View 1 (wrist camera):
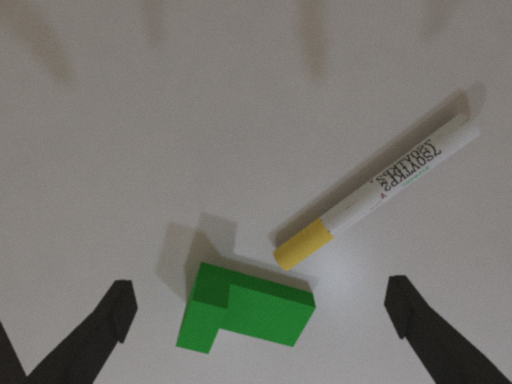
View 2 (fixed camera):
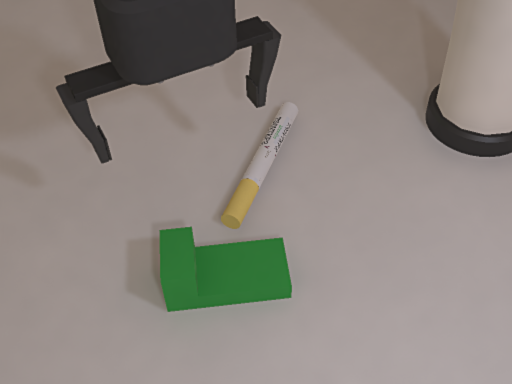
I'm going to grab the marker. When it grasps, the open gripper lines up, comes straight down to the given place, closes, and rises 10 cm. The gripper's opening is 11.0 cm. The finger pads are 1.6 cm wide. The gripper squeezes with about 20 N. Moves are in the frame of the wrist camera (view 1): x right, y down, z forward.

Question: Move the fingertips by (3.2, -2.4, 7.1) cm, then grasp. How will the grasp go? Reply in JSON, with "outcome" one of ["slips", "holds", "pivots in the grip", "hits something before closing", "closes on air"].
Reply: {"outcome": "holds"}

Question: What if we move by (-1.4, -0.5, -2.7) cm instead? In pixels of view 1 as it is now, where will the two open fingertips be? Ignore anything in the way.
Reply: (69, 303) and (374, 298)

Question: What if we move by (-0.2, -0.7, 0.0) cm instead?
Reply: (130, 277) and (380, 273)
